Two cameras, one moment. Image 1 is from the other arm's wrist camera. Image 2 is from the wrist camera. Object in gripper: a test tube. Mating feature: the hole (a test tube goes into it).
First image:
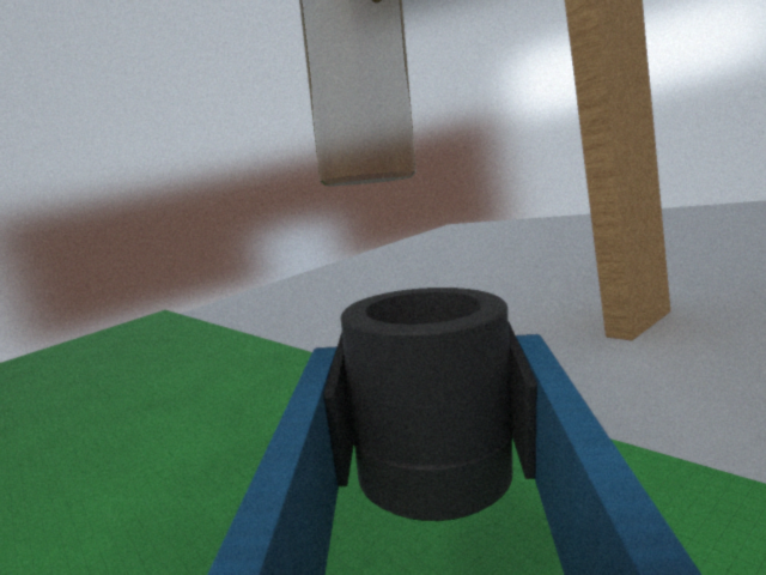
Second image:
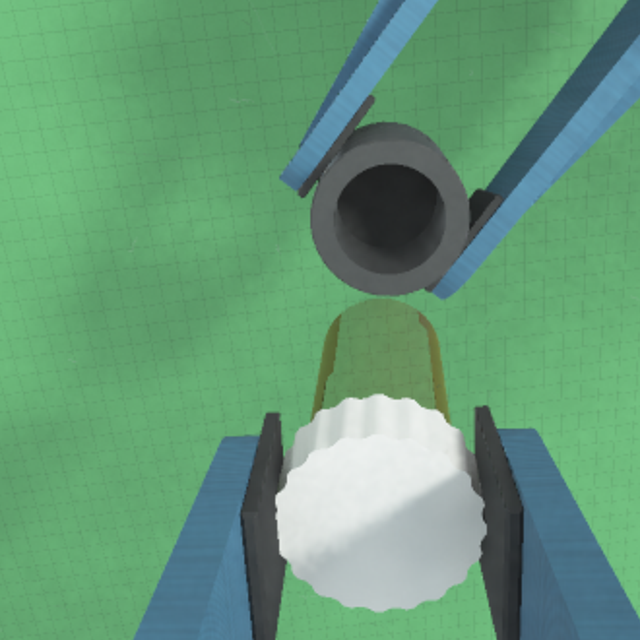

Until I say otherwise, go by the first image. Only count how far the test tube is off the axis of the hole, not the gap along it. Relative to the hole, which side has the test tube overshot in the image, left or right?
Left

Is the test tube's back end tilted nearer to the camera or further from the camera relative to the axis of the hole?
further

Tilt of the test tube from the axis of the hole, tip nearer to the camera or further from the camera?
nearer

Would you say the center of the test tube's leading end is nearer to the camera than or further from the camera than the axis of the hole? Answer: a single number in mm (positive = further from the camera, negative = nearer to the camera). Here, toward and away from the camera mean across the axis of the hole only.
16.5

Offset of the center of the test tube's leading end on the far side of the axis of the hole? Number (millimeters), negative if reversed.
16.5
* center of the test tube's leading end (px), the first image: (368, 181)
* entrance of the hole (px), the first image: (422, 306)
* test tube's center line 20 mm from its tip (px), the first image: (359, 85)
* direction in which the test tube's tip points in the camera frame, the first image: [0.09, 0.98, 0.16]
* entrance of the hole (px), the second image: (389, 220)
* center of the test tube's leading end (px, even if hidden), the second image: (381, 350)
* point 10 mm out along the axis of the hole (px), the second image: (391, 231)
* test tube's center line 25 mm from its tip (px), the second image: (380, 417)
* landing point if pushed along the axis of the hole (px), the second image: (378, 308)
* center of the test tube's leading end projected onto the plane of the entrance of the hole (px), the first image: (378, 290)
